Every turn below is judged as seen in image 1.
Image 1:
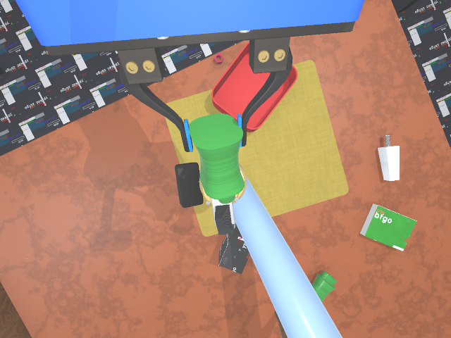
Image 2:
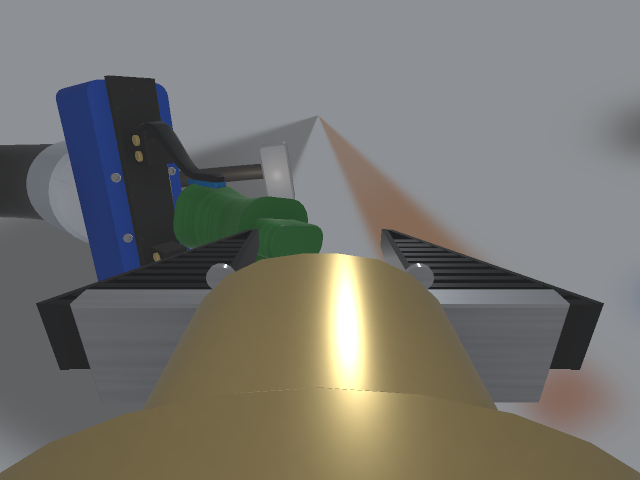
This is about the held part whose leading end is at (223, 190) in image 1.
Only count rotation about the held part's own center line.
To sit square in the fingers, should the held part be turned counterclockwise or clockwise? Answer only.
Clockwise
